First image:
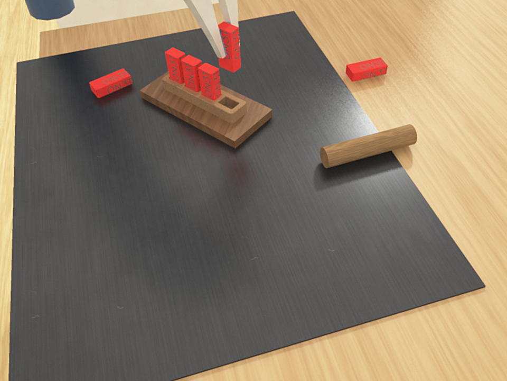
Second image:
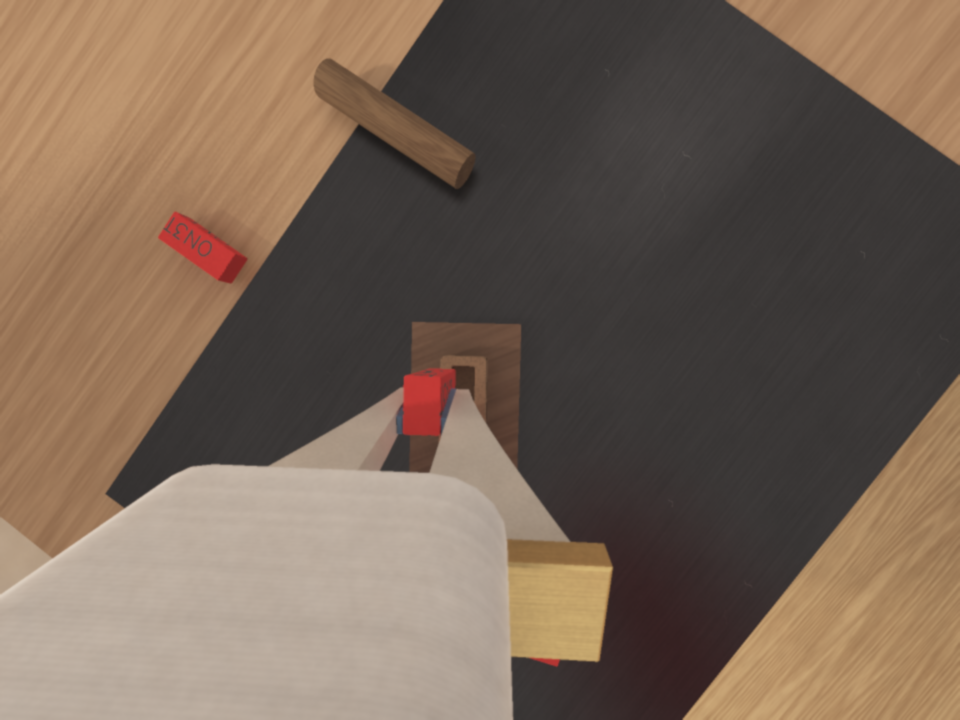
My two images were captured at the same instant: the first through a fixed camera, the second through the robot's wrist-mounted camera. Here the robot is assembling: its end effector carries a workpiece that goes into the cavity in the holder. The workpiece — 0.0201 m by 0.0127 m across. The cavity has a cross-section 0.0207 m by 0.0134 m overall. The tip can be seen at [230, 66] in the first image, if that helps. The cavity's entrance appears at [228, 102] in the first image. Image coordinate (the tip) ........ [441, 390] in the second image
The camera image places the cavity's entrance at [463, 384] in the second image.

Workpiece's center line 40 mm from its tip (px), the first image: [227, 32]
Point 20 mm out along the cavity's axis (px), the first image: [227, 87]
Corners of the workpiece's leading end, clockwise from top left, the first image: [219, 66], [227, 60], [241, 67], [233, 72]
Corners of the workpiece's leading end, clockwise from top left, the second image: [428, 368], [455, 369], [454, 412], [427, 411]
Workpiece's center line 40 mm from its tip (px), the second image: [425, 403]
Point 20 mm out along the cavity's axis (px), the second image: [459, 387]
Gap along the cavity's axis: 44.1 mm
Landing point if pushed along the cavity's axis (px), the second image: [452, 382]
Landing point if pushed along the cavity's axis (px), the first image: [232, 100]

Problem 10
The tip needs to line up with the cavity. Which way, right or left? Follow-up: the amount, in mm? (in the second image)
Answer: Right, 6.3 mm

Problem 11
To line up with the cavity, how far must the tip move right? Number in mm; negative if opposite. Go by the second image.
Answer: +6.3

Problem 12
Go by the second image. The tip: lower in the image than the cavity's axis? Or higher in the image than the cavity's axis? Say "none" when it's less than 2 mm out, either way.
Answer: none

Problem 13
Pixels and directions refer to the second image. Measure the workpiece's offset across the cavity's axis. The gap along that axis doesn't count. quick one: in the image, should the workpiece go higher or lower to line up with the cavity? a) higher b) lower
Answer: b

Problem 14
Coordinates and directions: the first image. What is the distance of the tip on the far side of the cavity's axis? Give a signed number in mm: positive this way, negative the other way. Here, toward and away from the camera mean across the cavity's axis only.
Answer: +3.9

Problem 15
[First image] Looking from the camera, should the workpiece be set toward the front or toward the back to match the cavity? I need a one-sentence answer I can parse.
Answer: It should be set toward the front.

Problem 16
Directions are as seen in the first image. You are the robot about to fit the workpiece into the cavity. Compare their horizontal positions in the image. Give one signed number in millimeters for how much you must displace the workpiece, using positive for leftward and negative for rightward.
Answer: +5.1 mm

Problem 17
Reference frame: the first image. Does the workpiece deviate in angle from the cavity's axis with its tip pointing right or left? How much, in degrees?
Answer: 0 degrees
